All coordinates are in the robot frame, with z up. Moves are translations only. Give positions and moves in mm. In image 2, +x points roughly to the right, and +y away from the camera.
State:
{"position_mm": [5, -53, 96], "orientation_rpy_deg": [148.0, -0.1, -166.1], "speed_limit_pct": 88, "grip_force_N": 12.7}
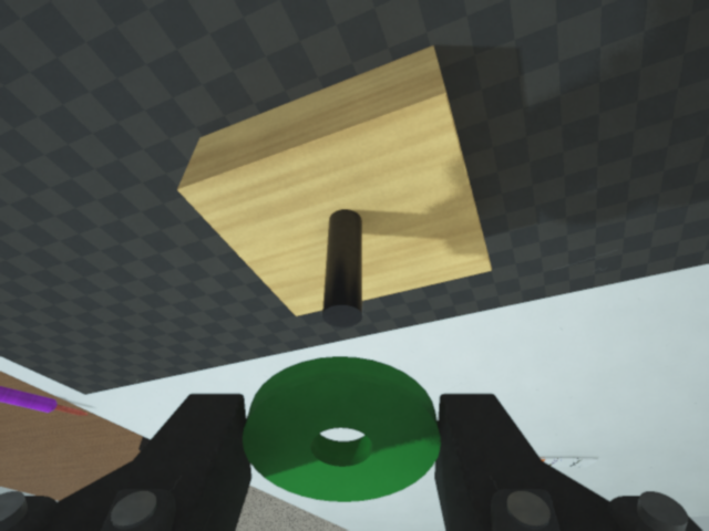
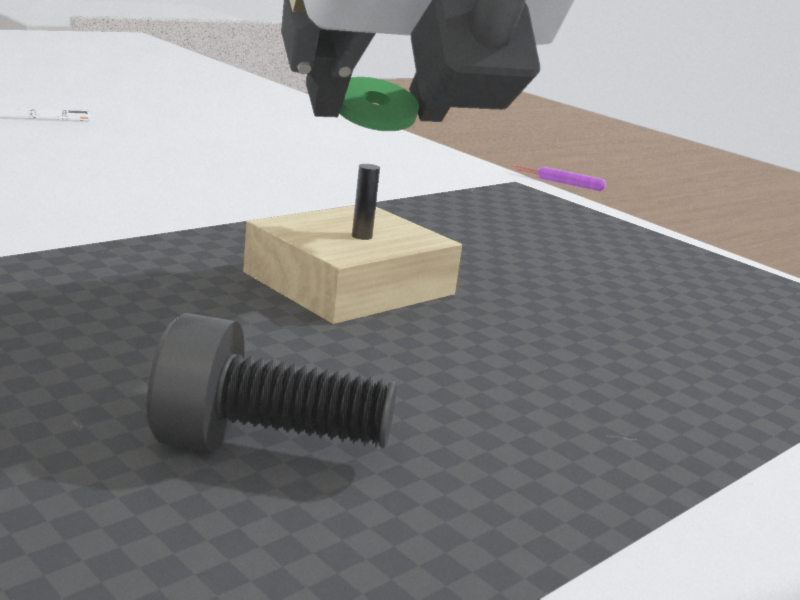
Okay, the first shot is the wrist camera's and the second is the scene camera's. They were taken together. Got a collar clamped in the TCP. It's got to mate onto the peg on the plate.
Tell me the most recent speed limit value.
88%
